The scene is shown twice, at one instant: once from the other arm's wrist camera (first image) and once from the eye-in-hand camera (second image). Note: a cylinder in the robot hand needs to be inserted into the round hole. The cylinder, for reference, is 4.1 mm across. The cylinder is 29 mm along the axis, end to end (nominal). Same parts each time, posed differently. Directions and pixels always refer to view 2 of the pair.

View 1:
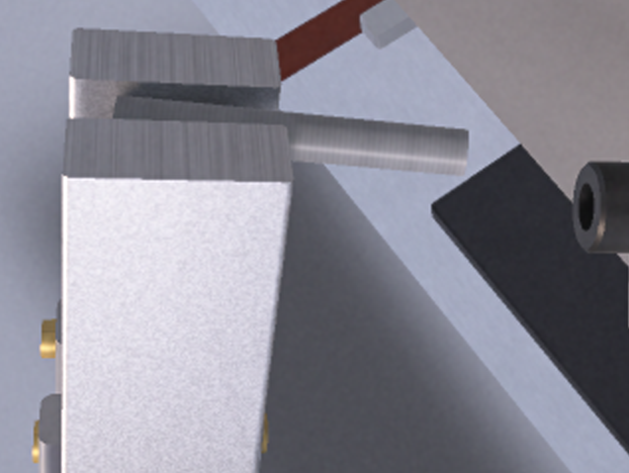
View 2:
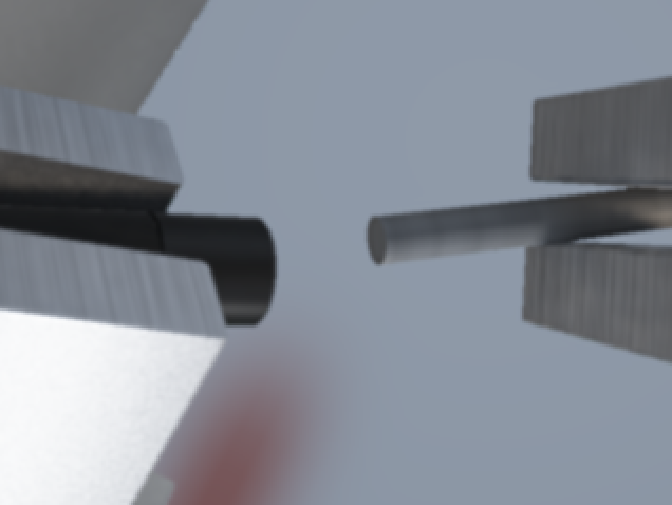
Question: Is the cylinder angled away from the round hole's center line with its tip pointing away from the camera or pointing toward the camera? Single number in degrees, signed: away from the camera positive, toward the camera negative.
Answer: +2

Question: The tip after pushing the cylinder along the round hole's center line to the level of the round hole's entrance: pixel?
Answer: [244, 235]

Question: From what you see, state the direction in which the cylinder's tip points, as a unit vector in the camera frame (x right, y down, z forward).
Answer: [-0.89, 0.08, -0.46]

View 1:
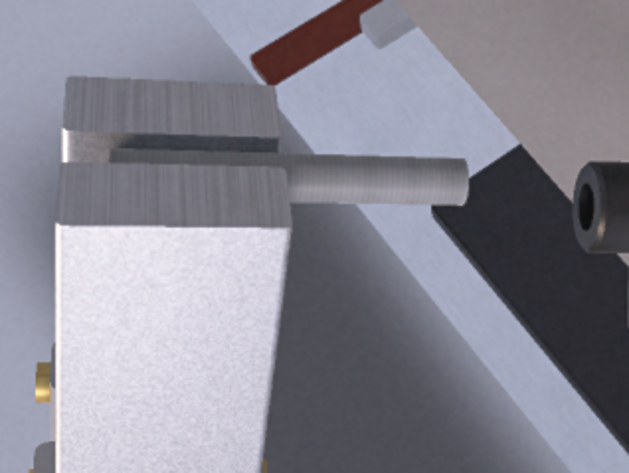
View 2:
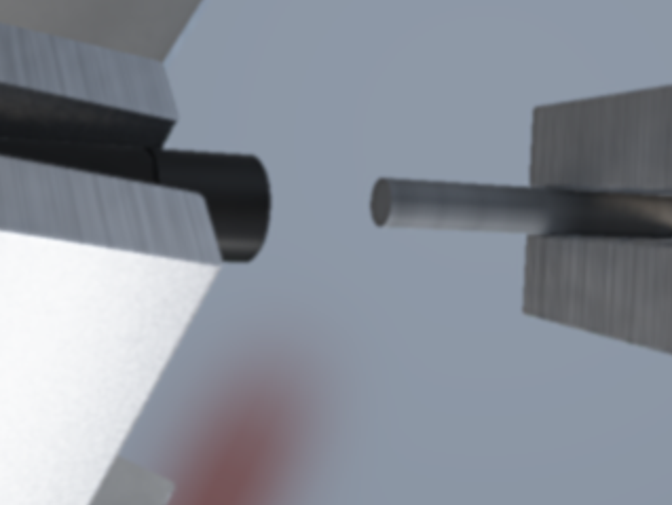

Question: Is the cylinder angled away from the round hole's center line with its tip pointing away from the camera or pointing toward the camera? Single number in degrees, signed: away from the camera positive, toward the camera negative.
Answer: 0

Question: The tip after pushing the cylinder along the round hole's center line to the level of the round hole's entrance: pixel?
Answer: [246, 195]

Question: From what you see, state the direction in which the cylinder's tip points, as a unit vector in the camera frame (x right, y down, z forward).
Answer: [-0.87, -0.07, -0.49]
